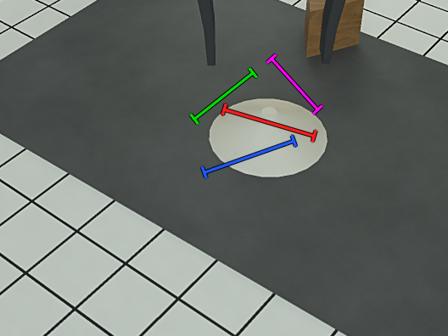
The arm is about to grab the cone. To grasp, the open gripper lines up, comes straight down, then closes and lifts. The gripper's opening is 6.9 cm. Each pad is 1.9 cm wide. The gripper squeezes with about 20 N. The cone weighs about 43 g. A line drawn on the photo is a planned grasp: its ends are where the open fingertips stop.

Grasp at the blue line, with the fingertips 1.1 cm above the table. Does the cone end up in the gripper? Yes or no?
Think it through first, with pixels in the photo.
Open fingertips: (204, 172) and (293, 140)
Way in: a finger hits the cone at (288, 127).
Answer: No
